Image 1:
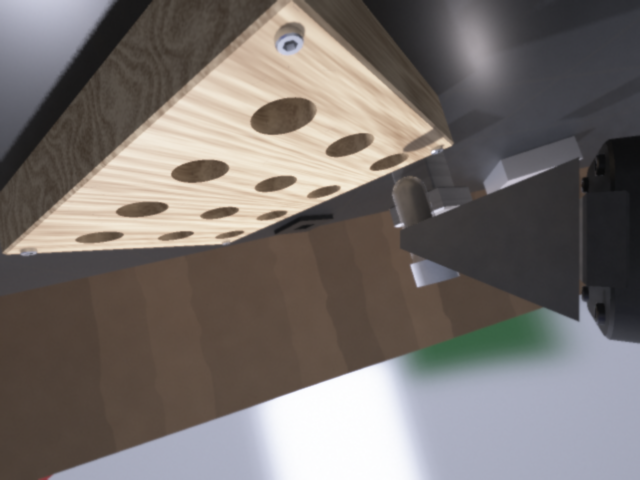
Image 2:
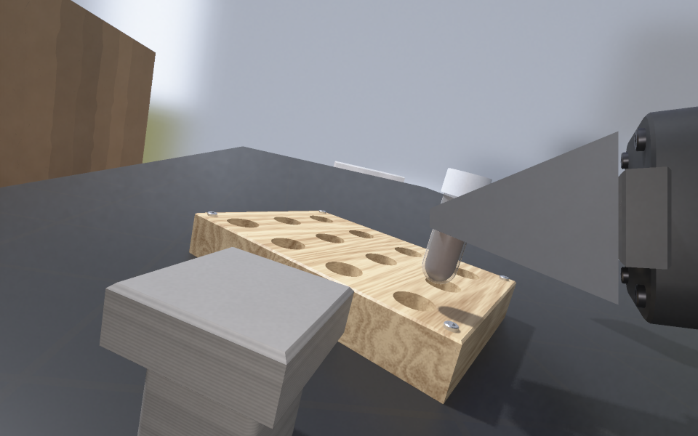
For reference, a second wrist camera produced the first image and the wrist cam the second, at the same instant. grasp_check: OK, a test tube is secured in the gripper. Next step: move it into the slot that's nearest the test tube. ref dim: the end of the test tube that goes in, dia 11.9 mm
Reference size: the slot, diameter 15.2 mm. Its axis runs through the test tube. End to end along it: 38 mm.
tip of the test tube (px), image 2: [434, 282]
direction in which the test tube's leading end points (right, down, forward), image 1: [-0.26, -0.95, 0.17]
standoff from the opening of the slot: 8.4 mm
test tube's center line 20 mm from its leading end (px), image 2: [452, 227]
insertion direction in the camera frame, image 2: [-0.23, 0.96, 0.18]
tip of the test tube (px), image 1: [404, 178]
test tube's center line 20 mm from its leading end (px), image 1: [421, 230]
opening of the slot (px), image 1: [389, 162]
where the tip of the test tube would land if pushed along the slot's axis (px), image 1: [397, 156]
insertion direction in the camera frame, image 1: [-0.26, -0.96, 0.14]
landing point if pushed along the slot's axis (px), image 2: [427, 304]
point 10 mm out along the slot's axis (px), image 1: [396, 187]
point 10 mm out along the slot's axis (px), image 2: [421, 274]
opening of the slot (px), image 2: [414, 300]
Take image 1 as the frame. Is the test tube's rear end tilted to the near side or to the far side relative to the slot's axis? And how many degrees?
2° to the near side
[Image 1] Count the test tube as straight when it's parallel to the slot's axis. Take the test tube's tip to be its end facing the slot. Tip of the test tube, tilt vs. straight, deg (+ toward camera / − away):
-2°
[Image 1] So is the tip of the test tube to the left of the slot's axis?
no
